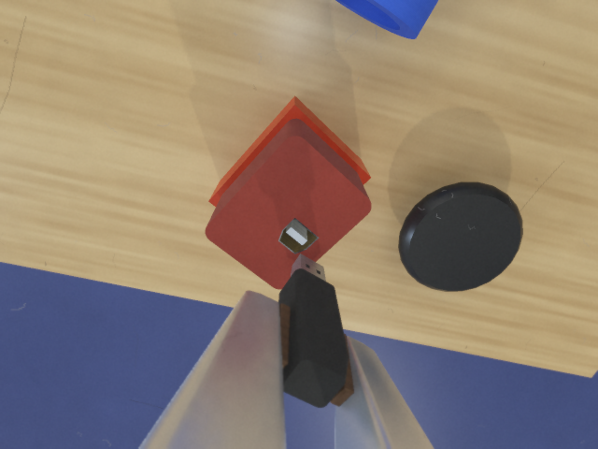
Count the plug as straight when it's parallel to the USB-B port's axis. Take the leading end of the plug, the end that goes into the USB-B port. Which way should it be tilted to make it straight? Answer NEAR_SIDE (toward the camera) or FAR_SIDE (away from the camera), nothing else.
NEAR_SIDE
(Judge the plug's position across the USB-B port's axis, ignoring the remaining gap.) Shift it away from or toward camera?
Toward
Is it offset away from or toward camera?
Away
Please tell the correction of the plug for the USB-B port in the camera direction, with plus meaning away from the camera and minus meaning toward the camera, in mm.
-9.3 mm
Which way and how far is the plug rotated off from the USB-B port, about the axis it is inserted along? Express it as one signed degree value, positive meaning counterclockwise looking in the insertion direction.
+10°
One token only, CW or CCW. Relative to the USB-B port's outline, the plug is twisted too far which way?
CCW
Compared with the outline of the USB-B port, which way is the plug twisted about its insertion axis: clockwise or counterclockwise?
It's twisted counterclockwise.
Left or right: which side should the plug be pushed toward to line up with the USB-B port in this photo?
left
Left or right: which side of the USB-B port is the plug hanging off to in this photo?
right
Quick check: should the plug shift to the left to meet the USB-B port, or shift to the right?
It should shift to the left.
